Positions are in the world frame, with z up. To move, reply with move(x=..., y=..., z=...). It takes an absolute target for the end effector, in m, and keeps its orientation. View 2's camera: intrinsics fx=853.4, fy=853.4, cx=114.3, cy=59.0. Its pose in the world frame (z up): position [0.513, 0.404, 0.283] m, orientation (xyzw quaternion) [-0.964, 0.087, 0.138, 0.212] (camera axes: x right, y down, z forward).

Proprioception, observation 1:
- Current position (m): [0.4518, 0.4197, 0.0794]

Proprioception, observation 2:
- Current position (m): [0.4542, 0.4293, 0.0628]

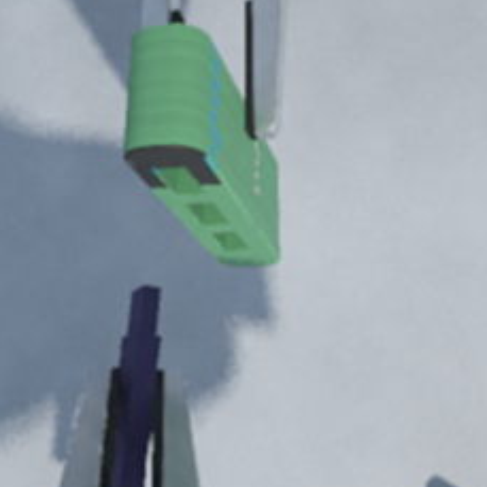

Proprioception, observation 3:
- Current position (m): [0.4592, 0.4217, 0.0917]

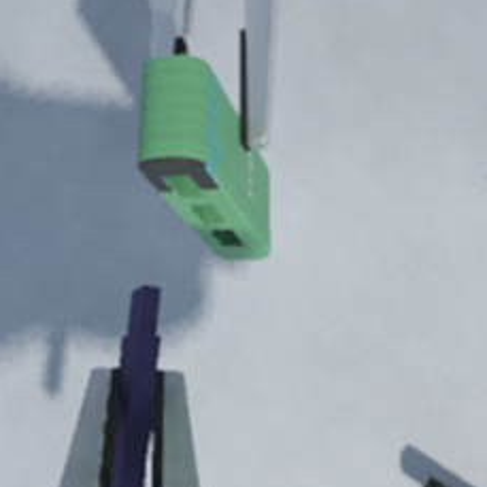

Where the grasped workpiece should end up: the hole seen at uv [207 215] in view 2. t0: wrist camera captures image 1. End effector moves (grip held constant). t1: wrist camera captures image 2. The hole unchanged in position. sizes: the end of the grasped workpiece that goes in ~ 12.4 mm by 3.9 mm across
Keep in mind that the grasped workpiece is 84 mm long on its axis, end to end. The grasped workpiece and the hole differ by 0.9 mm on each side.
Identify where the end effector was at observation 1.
[0.4518, 0.4197, 0.0794]
